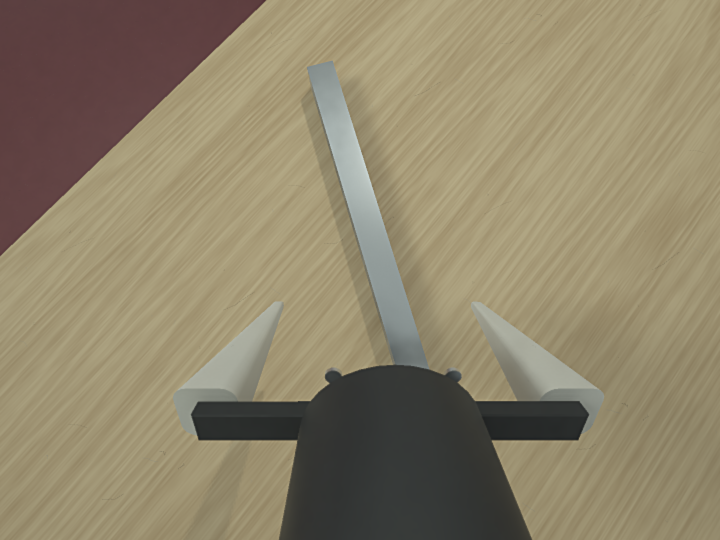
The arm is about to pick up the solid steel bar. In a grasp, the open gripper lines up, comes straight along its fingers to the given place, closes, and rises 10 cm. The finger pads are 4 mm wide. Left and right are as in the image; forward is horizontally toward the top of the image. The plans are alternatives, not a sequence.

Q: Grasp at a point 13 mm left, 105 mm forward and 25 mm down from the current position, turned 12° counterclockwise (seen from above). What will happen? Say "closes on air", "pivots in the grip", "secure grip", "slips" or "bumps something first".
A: closes on air

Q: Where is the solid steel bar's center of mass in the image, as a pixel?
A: (365, 220)

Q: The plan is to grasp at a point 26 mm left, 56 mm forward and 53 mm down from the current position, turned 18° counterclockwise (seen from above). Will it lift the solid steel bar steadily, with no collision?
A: Yes.

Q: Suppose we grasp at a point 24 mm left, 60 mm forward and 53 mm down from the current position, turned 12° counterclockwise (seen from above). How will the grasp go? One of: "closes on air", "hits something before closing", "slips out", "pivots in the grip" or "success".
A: success

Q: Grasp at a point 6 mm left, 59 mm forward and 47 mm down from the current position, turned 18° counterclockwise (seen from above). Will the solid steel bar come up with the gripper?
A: Yes
